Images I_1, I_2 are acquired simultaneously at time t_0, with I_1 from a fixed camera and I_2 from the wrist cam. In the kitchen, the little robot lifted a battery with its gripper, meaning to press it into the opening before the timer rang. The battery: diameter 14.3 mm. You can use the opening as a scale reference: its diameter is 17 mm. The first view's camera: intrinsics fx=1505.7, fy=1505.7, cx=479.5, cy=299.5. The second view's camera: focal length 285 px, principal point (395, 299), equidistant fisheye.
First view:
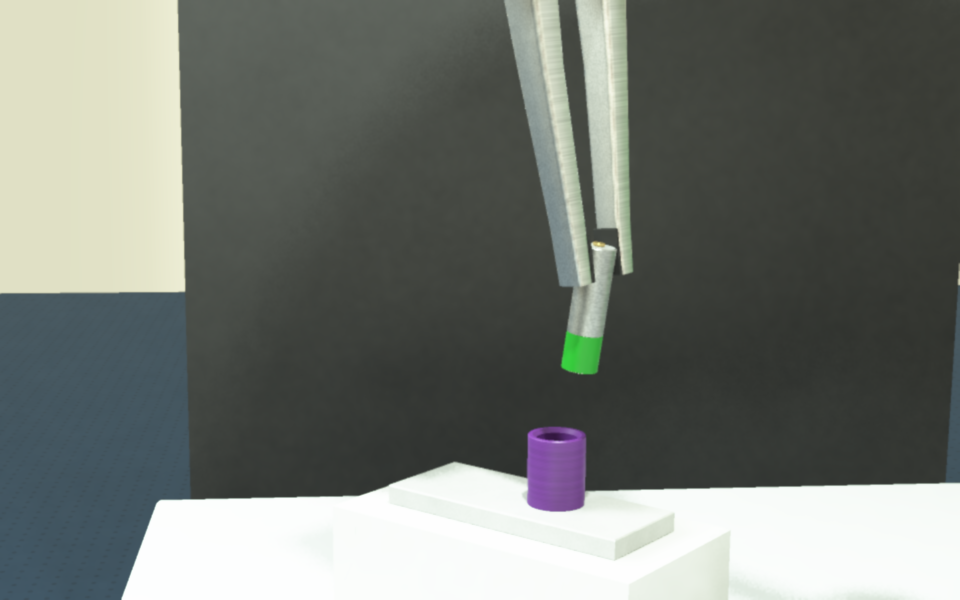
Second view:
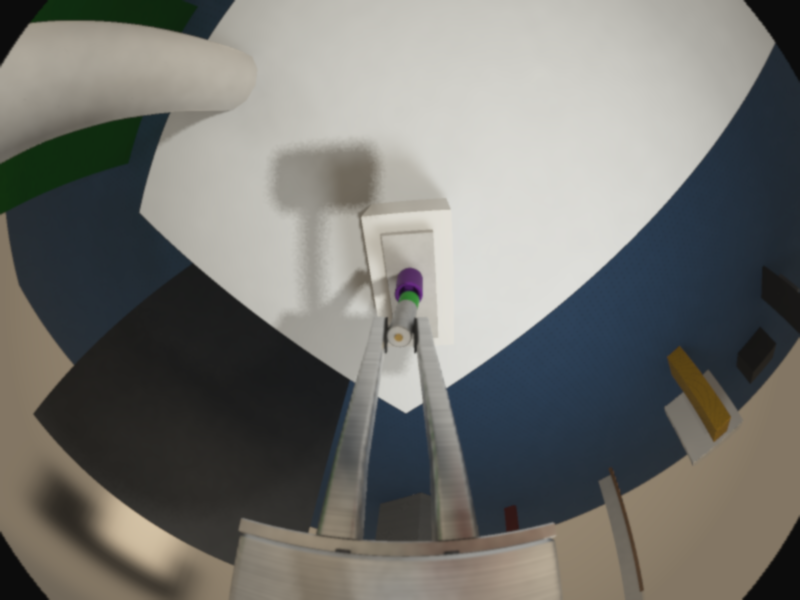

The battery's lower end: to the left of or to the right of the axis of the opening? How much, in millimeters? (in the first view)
8.4 mm right
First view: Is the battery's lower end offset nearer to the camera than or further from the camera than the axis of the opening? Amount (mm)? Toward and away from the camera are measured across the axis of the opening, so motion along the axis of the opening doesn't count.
9.5 mm nearer
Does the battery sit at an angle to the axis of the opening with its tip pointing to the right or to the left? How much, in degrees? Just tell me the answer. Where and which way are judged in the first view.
8° left
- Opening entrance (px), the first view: (557, 434)
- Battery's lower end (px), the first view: (579, 369)
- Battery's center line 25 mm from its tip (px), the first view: (588, 308)
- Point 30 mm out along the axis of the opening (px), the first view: (558, 361)
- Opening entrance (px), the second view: (408, 295)
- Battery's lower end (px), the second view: (409, 300)
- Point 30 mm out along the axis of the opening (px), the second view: (406, 315)
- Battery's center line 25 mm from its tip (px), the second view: (404, 316)
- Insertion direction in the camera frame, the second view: [0.09, -0.51, 0.86]
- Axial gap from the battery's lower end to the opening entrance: 29.2 mm
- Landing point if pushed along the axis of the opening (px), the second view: (411, 281)
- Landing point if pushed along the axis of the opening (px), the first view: (577, 440)
